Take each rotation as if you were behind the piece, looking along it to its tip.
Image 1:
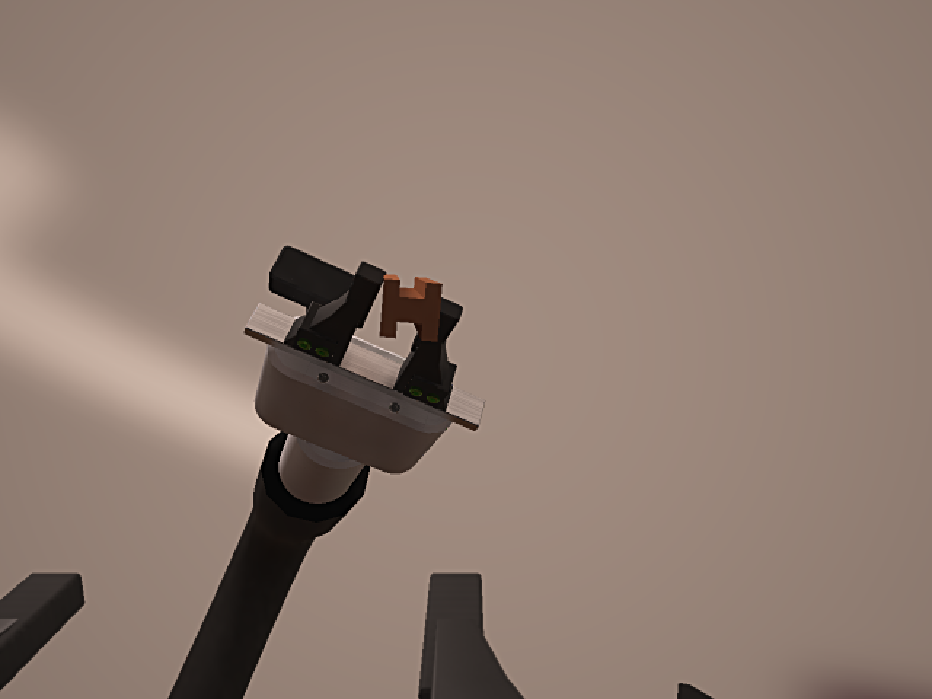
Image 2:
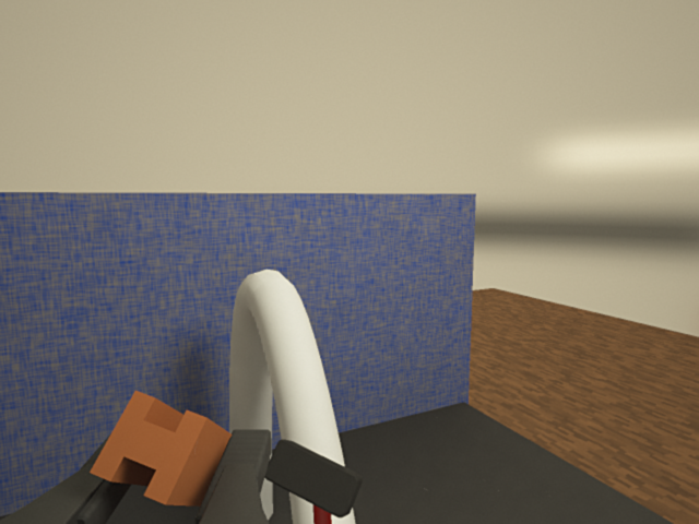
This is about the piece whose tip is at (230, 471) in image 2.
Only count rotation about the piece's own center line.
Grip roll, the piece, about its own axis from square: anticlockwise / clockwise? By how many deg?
19° clockwise
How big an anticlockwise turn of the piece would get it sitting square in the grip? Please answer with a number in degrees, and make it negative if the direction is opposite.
19
